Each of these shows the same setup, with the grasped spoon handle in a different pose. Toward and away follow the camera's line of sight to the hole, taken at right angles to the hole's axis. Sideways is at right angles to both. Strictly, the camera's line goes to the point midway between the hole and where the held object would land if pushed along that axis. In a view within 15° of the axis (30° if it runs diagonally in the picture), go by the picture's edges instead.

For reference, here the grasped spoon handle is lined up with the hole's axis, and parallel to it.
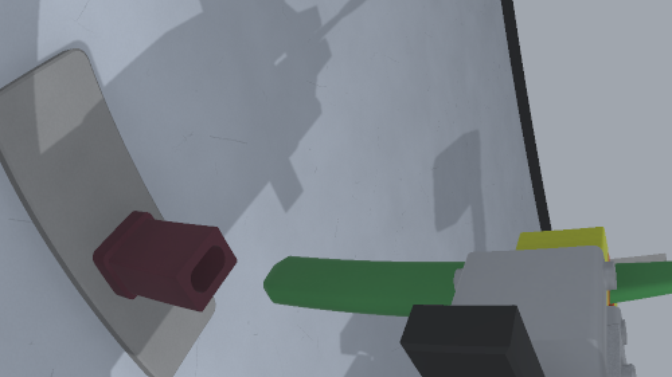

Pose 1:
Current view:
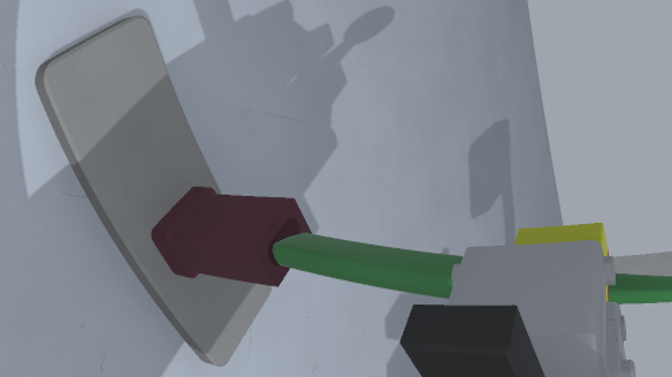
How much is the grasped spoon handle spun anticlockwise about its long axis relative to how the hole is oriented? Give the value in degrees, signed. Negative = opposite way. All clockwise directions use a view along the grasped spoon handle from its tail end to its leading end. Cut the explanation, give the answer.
-23
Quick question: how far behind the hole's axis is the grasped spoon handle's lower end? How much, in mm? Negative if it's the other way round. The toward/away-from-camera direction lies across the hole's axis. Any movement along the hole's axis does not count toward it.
-1
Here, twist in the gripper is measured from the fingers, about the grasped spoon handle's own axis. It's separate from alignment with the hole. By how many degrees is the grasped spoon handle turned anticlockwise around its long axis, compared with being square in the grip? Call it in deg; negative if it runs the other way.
-23
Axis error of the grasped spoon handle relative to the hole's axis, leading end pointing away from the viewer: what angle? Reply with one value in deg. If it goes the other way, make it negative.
+3
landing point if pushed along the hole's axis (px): (282,246)

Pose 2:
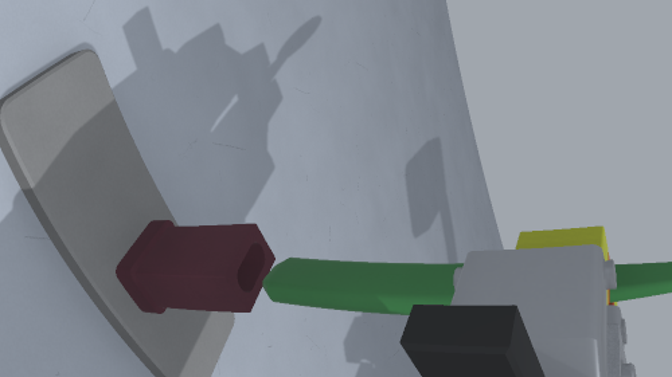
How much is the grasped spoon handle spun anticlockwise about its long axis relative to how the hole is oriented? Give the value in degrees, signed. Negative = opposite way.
-7
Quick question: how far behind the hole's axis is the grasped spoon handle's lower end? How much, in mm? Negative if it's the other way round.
-4
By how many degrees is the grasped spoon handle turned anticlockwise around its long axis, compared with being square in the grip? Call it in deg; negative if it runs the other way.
-7
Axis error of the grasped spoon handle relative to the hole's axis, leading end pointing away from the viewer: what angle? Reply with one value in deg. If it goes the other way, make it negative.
+6
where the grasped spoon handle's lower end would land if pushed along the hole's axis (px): (245,278)
